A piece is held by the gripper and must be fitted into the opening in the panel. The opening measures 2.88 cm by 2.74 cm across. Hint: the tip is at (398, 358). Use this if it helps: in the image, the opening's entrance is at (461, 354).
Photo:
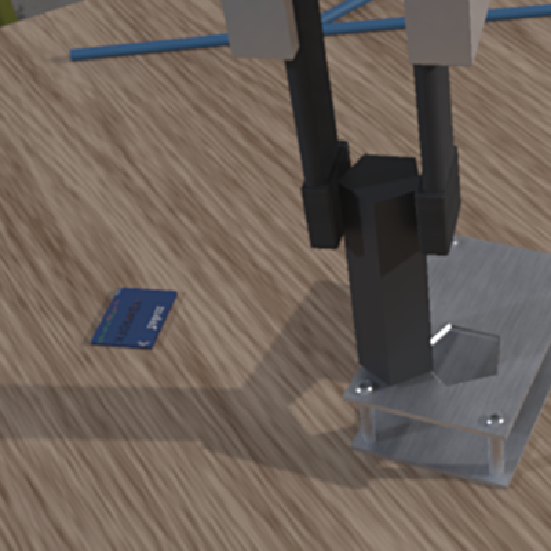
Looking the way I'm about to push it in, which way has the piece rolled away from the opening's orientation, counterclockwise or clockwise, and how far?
Counterclockwise, 12°.

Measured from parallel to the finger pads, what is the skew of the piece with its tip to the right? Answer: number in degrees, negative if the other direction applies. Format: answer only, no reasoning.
-1

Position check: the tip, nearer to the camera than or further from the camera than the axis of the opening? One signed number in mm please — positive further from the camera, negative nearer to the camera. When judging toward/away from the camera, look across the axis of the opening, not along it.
-1

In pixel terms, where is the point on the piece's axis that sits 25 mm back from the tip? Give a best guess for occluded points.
(393, 303)

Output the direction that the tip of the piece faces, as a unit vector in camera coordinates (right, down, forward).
[0.02, 0.72, 0.69]

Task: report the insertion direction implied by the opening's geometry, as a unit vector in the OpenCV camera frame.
[0.04, 0.72, 0.69]

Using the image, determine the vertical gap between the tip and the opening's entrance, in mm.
2 mm

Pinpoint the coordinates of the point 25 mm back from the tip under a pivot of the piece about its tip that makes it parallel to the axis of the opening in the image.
(391, 303)

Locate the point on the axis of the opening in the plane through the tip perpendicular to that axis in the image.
(461, 351)

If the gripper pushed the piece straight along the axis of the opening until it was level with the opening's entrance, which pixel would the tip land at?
(398, 362)
